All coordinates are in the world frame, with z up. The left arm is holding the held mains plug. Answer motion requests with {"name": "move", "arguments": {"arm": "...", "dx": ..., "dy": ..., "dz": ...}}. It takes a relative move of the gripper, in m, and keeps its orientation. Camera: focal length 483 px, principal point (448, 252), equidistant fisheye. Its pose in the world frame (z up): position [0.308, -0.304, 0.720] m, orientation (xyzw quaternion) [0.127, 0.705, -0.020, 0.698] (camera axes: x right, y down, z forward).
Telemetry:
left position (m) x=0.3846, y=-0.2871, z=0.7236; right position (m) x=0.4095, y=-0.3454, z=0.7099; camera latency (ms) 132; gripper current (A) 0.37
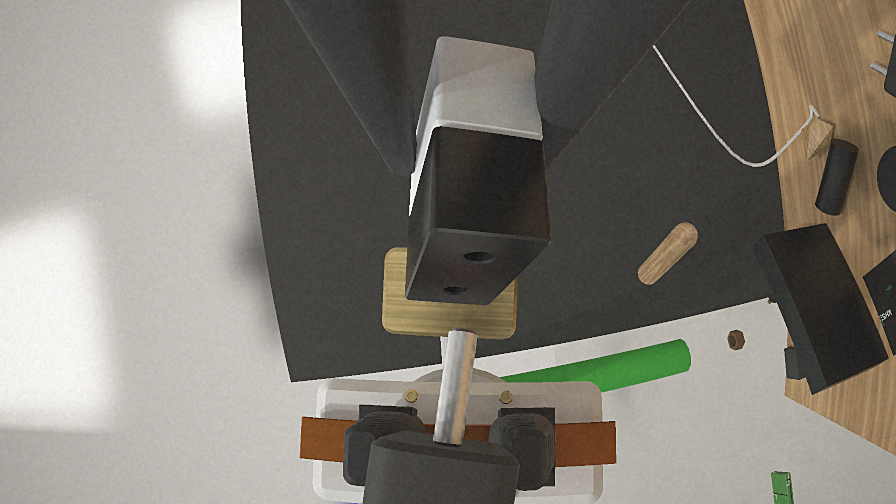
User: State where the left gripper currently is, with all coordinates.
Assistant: x=0.3846, y=-0.2871, z=0.7236

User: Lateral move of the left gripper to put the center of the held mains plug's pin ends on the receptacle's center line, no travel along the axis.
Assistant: {"name": "move", "arguments": {"arm": "left", "dx": 0.0025, "dy": 0.0005, "dz": -0.0003}}
